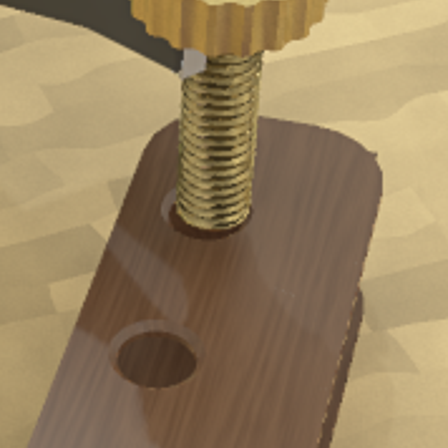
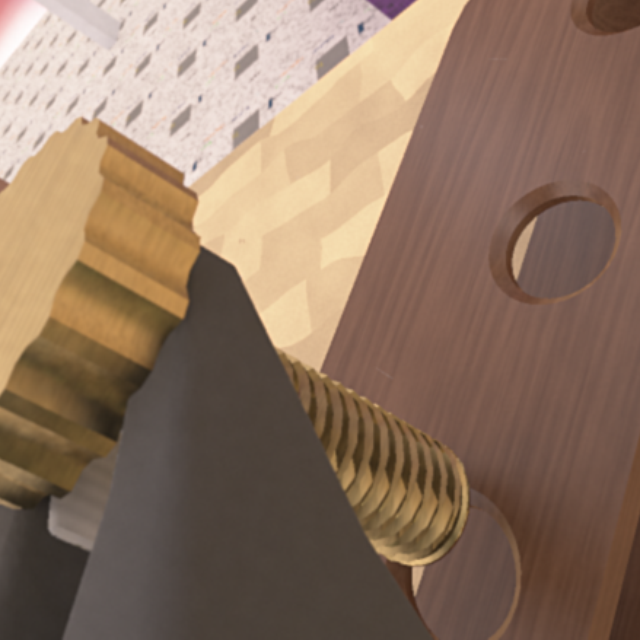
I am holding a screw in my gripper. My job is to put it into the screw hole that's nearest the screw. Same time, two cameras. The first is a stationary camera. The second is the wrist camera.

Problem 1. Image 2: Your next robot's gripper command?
Move the screw 5.5 mm down in the image and 2.2 mm closer to the camera. Then push it straight in.
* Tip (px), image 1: [212, 208]
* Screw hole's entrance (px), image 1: [206, 209]
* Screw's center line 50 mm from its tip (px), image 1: [226, 8]
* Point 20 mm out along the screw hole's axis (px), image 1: [212, 136]
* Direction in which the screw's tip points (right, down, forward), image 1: [0.01, 0.65, 0.76]
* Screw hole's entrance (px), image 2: [448, 567]
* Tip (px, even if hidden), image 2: [420, 501]
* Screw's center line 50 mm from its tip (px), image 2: [104, 332]
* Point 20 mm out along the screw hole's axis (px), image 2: [333, 508]
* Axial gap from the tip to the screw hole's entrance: 5.4 mm
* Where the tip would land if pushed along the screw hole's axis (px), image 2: [448, 516]
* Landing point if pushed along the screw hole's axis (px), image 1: [211, 227]

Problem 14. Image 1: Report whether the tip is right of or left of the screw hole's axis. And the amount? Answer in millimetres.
Right, 1.2 mm
